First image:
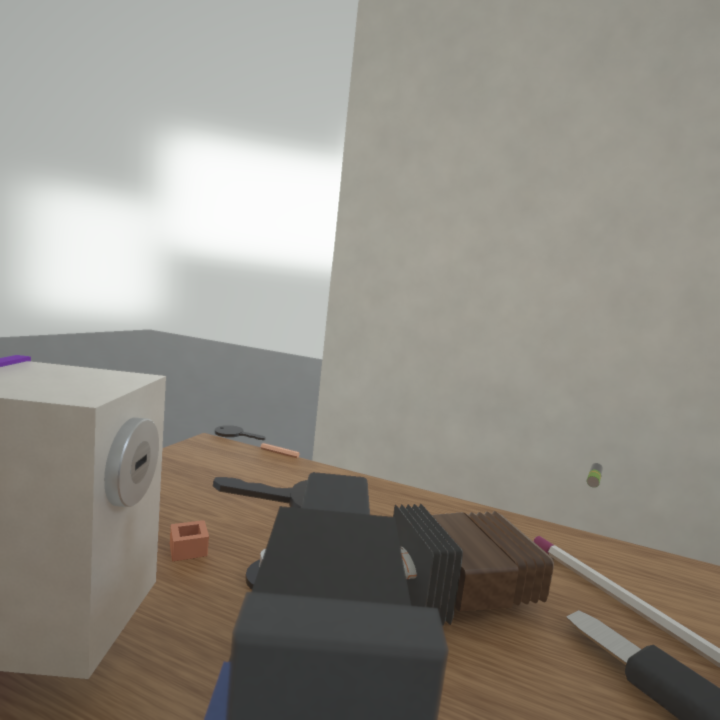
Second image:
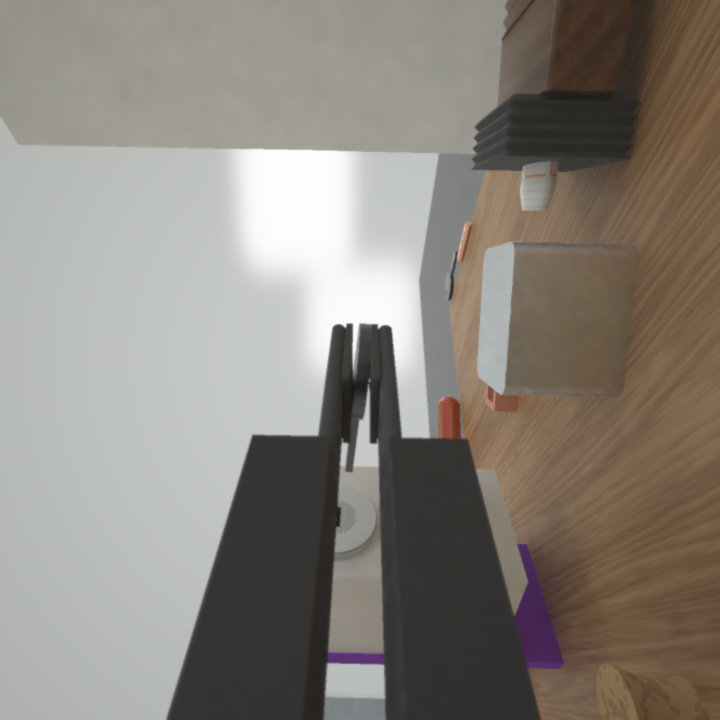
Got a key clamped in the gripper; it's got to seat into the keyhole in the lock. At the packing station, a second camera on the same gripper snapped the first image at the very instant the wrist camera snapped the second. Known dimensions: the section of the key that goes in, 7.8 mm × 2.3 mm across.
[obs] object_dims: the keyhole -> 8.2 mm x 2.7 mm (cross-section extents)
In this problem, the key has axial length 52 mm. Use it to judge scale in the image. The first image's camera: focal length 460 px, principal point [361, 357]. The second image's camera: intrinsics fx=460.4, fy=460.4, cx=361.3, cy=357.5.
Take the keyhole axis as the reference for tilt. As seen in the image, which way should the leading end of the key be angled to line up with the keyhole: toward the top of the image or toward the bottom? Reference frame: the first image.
bottom
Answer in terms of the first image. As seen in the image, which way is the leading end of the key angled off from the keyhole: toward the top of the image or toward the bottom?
top
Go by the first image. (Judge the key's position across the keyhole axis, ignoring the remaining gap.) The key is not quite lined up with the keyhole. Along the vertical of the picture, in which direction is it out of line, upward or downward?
Downward
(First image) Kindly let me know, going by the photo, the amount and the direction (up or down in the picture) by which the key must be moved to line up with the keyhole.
Up, 3.8 mm
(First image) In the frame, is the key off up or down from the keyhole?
down
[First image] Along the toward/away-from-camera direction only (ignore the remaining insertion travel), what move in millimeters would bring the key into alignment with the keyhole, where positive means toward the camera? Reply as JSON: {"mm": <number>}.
{"mm": 1.7}
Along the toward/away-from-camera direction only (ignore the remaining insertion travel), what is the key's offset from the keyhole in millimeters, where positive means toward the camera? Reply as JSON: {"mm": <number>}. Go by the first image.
{"mm": -1.7}
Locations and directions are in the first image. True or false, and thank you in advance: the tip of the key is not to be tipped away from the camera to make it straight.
False
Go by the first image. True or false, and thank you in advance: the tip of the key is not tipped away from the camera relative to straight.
True
